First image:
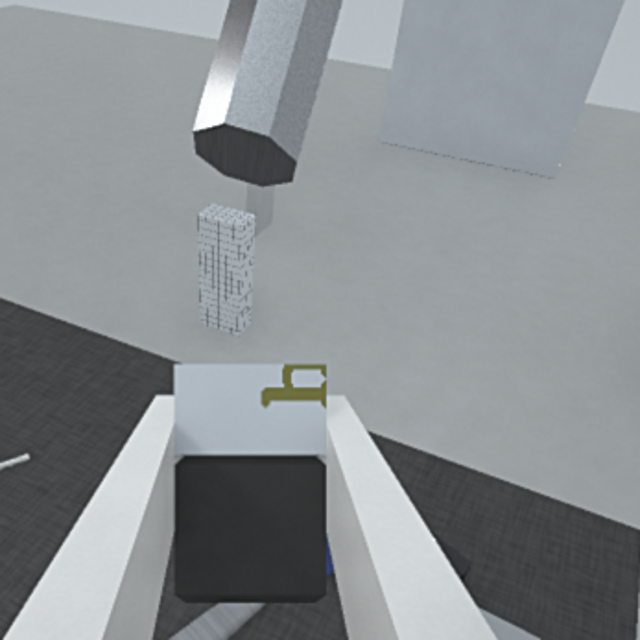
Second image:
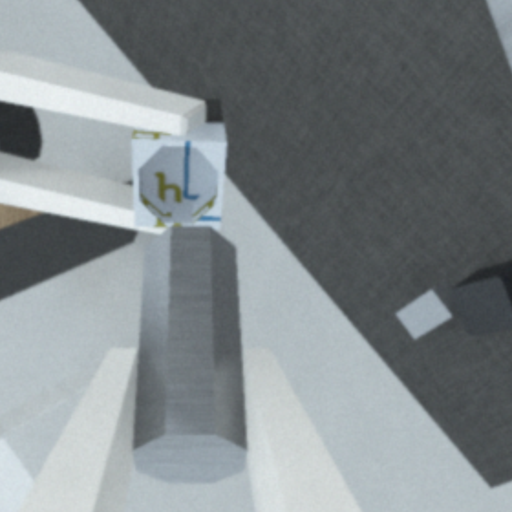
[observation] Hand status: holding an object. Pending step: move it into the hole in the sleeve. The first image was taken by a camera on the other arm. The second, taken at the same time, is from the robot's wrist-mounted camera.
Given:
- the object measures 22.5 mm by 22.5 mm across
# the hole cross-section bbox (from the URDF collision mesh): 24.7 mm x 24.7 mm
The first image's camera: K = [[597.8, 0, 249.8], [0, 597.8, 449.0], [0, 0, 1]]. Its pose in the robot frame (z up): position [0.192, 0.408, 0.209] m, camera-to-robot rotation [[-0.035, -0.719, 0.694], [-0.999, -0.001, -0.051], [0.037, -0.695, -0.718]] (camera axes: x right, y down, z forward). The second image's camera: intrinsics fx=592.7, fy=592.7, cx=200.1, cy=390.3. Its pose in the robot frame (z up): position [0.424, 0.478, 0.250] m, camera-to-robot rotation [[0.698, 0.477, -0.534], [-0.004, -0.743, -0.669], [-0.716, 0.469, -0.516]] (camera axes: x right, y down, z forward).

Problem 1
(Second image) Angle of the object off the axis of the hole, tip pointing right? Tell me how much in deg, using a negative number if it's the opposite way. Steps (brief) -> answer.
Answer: Tip at (190,260)
50 mm back along its center line: (190,435)
If it were straight, that would be at (192,393)
The difference has a component of 1.2 px left
At about 5.05 px/mm, that's 1.2 / 5.05 = 0.2 mm
Its tail end leans asin(0.2 / 50) = 0° that way
Answer: 0
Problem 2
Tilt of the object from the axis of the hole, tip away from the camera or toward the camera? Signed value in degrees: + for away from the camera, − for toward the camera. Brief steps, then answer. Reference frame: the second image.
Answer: If it were straight, the object would be seen about 30° from end-on
It's seen about 45° from end-on
Its tail end leans 45 - 30 = 15° away from the camera, so its tip points toward the camera
Answer: -15
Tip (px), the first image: (244,157)
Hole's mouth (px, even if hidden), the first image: (250,374)
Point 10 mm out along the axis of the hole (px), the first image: (250,327)
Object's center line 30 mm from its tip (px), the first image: (281,25)
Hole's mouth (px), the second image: (178,186)
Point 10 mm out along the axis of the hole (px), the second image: (178,200)
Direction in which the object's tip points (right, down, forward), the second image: [-0.01, -0.84, 0.54]
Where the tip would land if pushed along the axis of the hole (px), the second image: (189,183)
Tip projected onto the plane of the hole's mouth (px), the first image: (244,377)
